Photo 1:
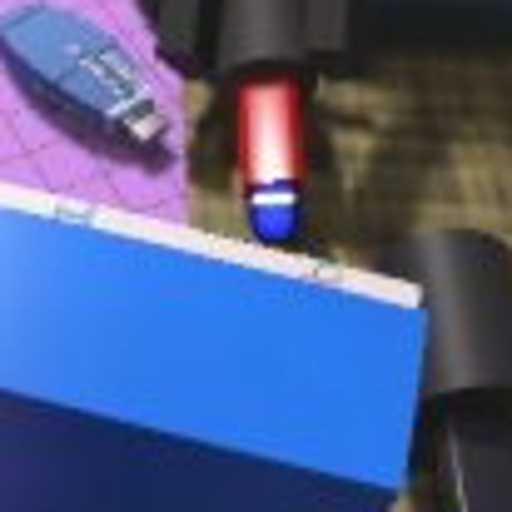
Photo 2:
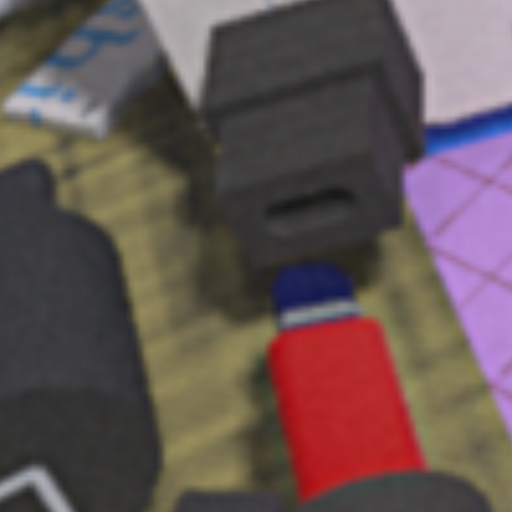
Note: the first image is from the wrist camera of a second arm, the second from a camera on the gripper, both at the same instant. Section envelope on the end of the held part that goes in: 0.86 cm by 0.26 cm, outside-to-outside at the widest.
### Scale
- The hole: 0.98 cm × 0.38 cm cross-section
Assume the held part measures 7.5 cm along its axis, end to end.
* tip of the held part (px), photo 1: (276,241)
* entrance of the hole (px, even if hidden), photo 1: (265,281)
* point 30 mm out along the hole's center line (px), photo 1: (294,154)
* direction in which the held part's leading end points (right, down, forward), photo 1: [-0.06, 0.84, -0.54]
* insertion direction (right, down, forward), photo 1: [-0.28, 0.80, -0.54]
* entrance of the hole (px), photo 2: (310,210)
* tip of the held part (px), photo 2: (305,271)
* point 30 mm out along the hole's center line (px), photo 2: (298,422)
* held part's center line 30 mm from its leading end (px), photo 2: (360,474)
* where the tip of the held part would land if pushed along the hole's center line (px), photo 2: (308,212)
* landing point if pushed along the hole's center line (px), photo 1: (266,282)
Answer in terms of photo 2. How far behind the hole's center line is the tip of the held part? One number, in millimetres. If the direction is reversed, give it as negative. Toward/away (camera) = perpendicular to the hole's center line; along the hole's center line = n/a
0.3
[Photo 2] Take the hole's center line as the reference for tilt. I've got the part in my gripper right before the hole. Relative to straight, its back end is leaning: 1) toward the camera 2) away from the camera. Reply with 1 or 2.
1
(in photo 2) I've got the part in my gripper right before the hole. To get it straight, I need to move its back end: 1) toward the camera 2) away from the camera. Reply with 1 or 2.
2
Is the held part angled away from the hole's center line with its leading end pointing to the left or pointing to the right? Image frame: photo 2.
left
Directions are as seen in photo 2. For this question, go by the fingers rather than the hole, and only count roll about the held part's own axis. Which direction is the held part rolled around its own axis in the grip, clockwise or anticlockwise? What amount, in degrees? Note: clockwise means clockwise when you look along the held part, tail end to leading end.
anticlockwise, 6°
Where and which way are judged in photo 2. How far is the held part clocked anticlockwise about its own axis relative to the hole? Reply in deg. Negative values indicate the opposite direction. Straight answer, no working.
-17
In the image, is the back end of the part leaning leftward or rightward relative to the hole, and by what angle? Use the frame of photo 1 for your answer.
Leftward, 13°
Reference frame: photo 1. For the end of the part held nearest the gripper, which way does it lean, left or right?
left
